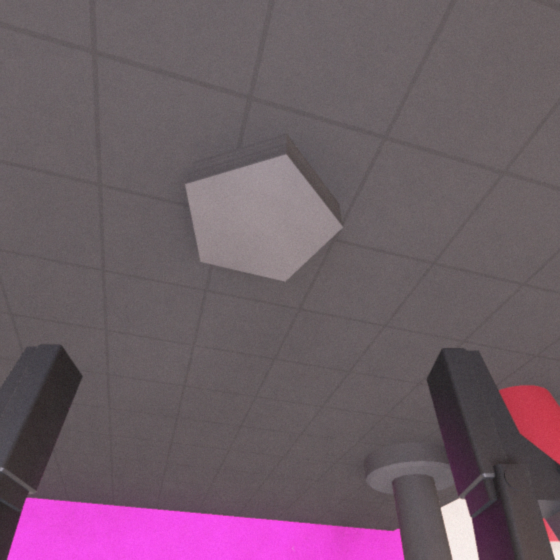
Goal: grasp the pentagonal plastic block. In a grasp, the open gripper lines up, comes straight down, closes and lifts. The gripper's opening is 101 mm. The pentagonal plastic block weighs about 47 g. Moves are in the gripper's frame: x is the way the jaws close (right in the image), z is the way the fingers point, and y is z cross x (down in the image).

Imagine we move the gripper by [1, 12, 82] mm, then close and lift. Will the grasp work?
Yes

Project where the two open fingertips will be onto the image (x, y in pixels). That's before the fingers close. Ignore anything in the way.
[154, 218] and [381, 219]

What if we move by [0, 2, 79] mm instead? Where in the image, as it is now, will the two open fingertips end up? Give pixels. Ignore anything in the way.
[144, 203] and [384, 204]

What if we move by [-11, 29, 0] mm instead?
[74, 408] and [376, 411]

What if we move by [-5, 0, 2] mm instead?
[60, 353] and [413, 356]
